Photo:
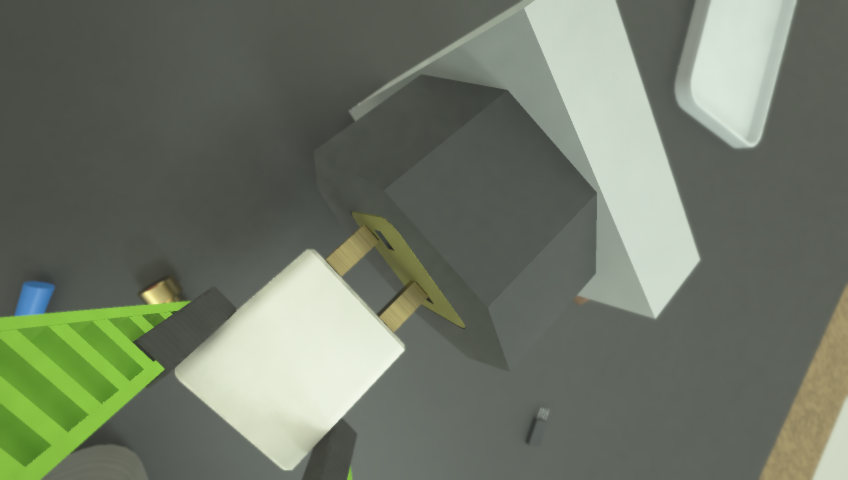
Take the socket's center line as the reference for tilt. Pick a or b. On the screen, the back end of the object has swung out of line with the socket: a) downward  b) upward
a
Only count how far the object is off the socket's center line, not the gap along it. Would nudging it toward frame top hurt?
Yes
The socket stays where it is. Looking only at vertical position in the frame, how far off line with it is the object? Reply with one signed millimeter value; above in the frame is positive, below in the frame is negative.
+3.5 mm
